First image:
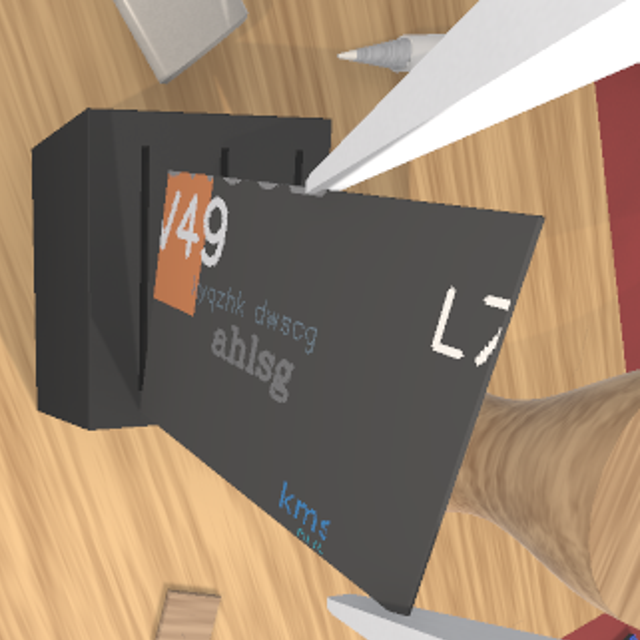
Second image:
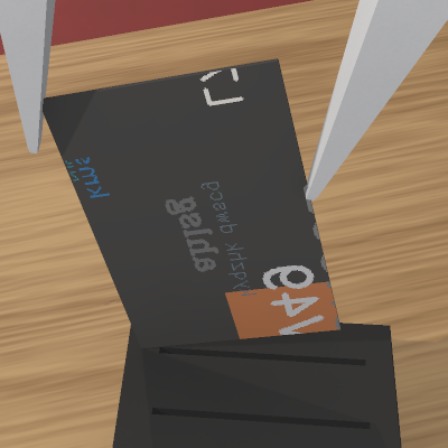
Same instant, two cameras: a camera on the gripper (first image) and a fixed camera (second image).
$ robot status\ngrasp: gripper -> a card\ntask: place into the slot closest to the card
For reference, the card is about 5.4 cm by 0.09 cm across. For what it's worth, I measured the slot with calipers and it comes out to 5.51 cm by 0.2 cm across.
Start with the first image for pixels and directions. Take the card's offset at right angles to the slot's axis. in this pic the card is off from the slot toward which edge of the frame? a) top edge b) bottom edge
b
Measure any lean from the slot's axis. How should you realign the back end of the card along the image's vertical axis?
Tilt it up
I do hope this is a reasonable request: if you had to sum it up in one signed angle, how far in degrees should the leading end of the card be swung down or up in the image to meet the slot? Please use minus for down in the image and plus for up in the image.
-13°
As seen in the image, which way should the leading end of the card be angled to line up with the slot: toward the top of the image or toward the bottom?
bottom
